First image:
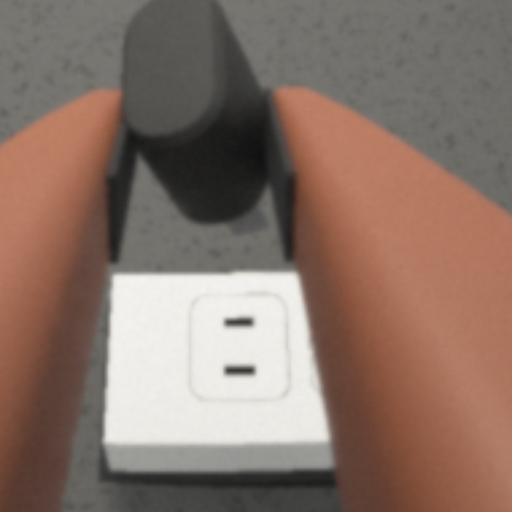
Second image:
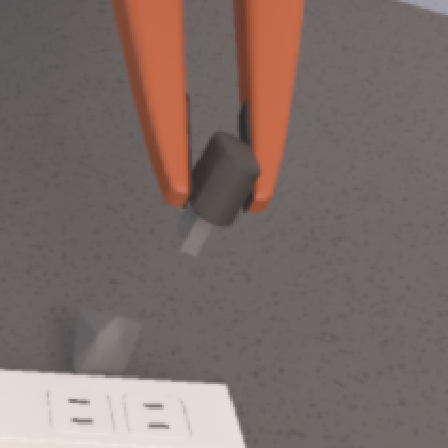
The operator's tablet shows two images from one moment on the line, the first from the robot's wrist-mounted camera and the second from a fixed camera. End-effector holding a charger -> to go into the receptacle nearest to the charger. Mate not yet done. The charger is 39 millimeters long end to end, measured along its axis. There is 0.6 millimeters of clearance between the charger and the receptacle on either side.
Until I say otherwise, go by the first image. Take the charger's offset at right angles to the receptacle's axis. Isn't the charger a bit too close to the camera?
Yes
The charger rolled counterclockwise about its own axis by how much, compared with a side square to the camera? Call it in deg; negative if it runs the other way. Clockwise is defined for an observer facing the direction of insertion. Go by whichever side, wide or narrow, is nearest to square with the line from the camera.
-22
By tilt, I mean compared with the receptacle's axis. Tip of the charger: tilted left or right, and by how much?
Right by 19°
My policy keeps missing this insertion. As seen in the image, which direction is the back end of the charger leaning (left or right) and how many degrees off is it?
Left, 19 degrees
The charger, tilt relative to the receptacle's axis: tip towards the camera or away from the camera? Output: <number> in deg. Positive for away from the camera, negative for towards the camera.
3
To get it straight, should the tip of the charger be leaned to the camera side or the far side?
Lean it 3° to the camera side.
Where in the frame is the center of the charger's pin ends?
[250, 198]
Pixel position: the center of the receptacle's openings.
[239, 345]
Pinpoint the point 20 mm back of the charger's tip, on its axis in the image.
[213, 134]
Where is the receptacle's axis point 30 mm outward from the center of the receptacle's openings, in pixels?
[243, 282]
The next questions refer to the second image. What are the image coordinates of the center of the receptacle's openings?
[156, 415]
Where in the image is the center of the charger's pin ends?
[184, 244]
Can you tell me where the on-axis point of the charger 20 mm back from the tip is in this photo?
[211, 196]
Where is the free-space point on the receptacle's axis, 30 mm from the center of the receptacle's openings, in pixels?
[169, 345]
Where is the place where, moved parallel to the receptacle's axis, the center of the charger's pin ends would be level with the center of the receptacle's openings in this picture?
[154, 408]
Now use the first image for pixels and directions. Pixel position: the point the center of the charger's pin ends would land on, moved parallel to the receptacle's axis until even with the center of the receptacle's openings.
[239, 365]
